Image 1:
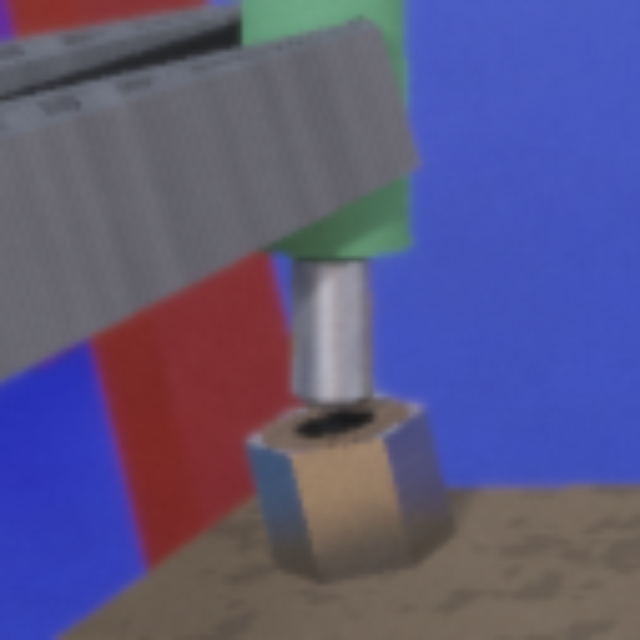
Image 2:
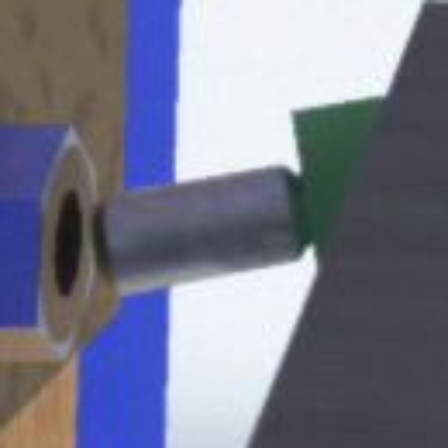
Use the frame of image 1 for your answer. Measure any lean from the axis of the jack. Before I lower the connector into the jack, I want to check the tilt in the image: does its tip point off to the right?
No
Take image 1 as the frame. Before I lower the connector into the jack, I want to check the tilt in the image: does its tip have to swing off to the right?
Yes
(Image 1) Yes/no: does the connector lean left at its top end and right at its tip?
no
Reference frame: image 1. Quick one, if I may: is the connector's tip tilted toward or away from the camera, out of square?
Toward
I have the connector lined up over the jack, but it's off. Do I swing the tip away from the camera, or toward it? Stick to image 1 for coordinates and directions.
Away from the camera.
